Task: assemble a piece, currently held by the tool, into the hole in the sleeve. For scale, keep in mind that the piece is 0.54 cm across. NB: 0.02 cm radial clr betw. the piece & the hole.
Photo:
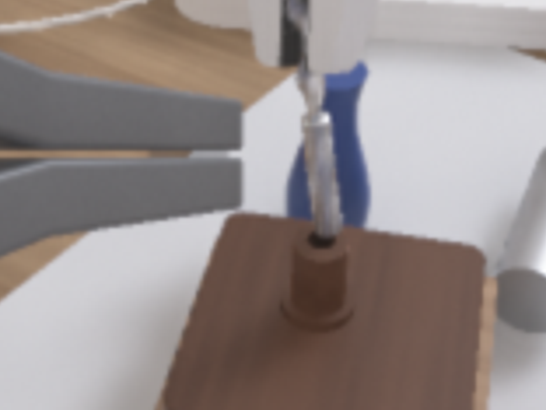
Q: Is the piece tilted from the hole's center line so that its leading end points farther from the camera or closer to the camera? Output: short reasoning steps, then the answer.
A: If it were straight, the piece would be seen about 48° from end-on
It's seen about 53° from end-on
Its tail end leans 53 - 48 = 5° farther from the camera, so its leading end points closer to the camera
Answer: Closer

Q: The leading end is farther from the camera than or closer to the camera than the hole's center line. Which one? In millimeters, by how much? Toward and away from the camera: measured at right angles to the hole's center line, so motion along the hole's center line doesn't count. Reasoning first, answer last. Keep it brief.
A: Leading end at (328, 230), hole at (321, 239)
Gap along the axis ≈ 0.5 mm
Pushed straight in, it lands at (328, 232)
Its miss has a component of 7.8 px farther from the camera
Scale that way ≈ 3.43 px/mm
Offset = 7.8 / 3.43 = 2.3 mm
Answer: 2.3 mm farther

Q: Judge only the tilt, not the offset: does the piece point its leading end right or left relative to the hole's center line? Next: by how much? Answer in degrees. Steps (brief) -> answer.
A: Leading end at (328, 230)
30 mm back along its center line: (312, 99)
If it were straight, that would be at (336, 106)
The difference has a component of 24.8 px left
At about 5.51 px/mm, that's 24.8 / 5.51 = 4.5 mm
Its tail end leans asin(4.5 / 30) = 9° that way, so its leading end points right
Answer: 9° right
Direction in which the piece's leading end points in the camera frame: [0.11, 0.83, 0.55]
